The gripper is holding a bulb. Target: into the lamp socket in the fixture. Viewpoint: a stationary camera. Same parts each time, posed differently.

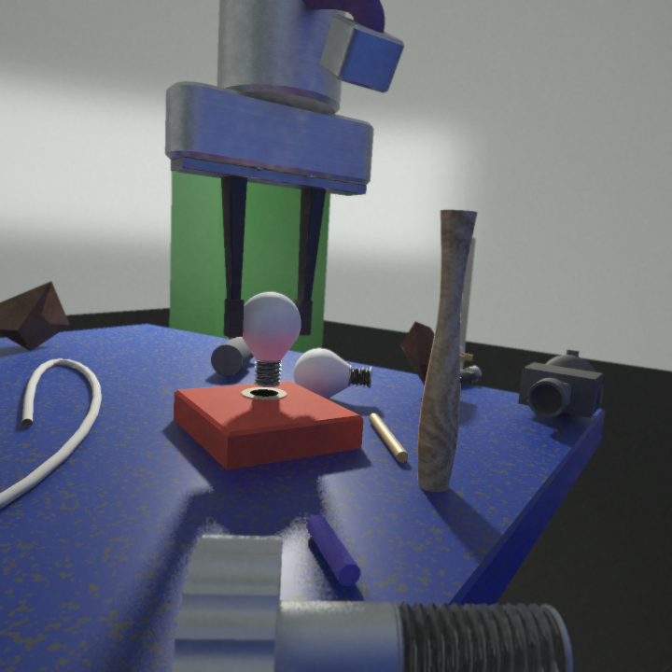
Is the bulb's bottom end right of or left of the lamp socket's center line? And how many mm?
right, 2 mm
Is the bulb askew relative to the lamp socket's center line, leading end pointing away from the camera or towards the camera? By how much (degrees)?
towards, 1 degree
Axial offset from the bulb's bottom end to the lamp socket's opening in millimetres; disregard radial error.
6 mm

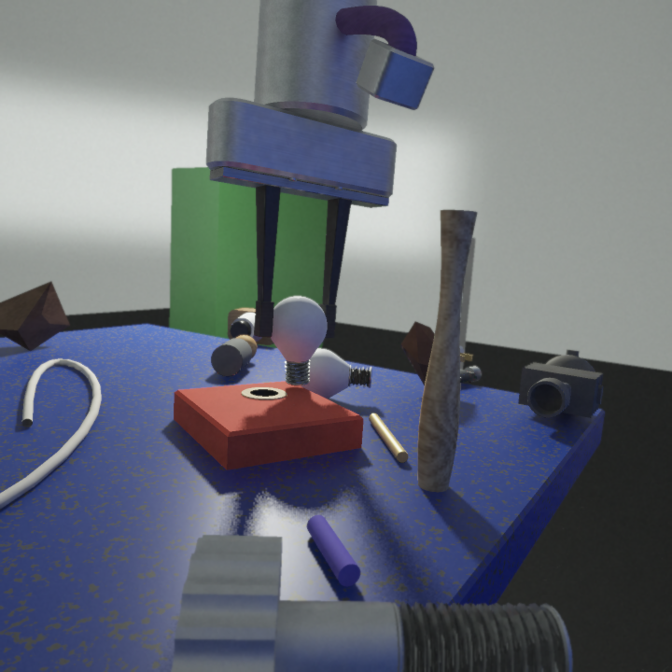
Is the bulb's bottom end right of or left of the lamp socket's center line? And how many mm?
right, 21 mm
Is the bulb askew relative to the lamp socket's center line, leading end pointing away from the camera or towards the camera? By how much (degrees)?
away, 7 degrees
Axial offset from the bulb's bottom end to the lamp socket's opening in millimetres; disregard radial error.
3 mm

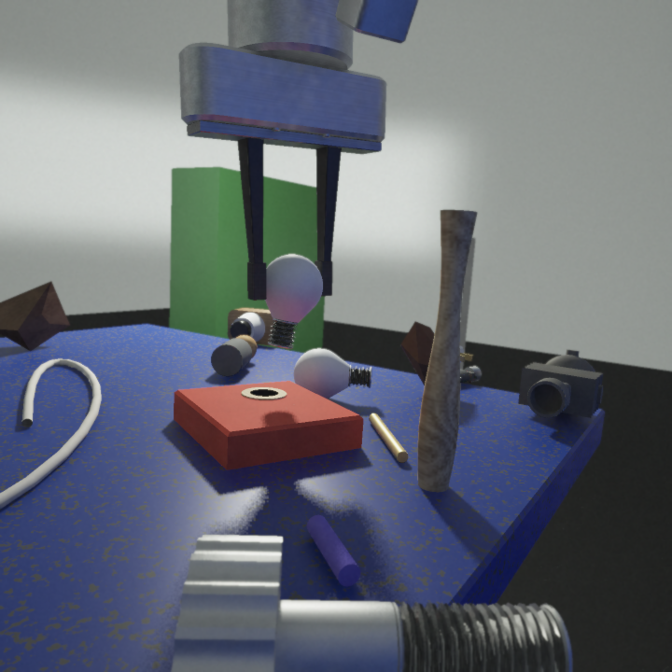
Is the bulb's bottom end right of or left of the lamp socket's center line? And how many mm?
right, 9 mm
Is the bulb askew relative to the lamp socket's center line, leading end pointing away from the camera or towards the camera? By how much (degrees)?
towards, 5 degrees
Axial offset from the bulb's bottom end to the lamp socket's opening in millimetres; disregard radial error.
30 mm

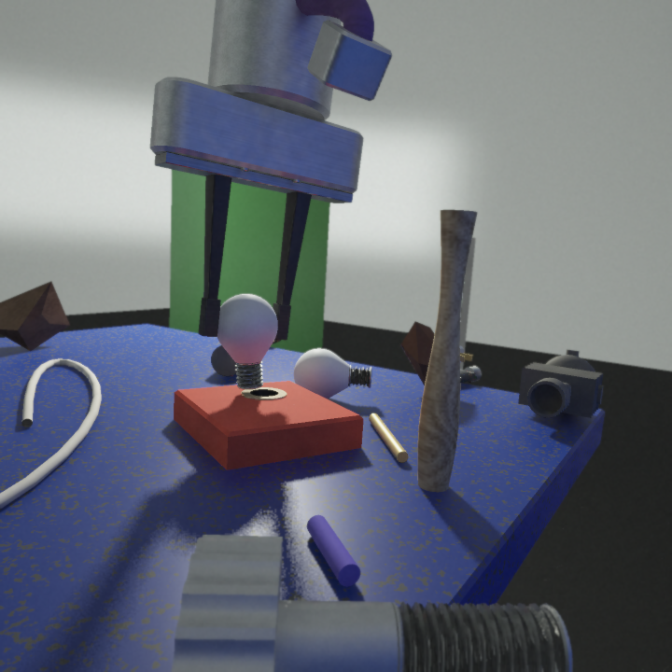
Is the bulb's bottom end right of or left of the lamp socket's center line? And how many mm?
left, 9 mm
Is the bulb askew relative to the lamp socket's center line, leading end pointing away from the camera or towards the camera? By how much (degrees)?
away, 2 degrees
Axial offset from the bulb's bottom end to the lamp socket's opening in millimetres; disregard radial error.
4 mm

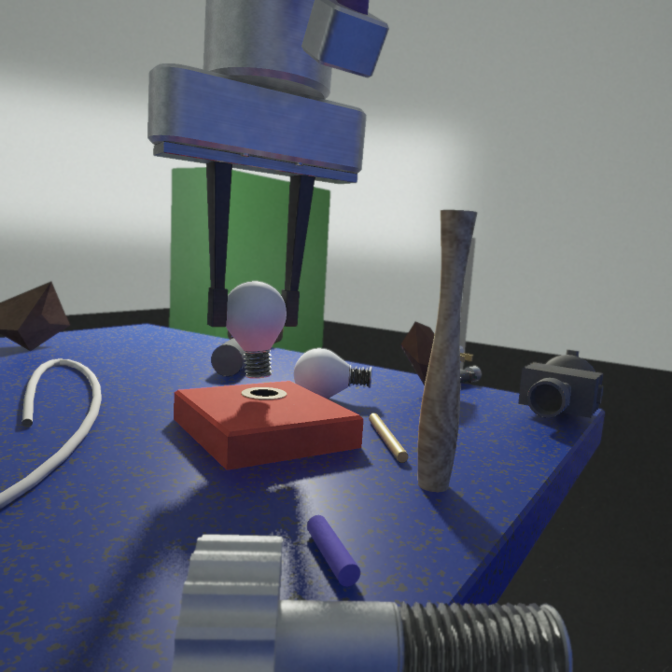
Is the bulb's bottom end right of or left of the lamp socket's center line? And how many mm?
left, 4 mm
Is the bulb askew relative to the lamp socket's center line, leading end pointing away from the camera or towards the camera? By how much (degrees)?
towards, 2 degrees
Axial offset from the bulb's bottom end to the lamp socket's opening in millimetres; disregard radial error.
12 mm

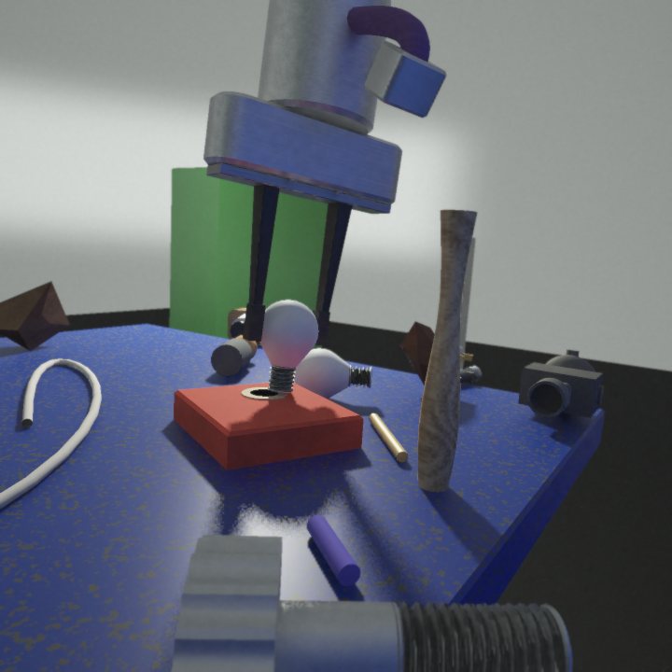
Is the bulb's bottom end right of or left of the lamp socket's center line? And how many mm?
right, 10 mm
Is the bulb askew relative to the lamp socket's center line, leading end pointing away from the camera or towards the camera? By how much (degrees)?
towards, 3 degrees
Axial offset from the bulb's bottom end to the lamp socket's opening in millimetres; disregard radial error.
1 mm

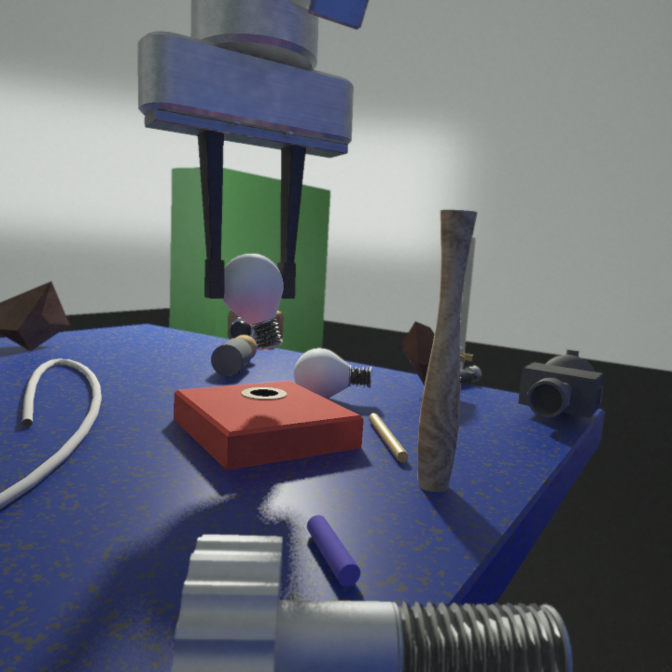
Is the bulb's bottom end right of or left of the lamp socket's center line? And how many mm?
right, 3 mm
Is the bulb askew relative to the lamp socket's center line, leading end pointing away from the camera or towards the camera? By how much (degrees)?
towards, 4 degrees
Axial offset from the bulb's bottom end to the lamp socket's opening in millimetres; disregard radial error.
31 mm
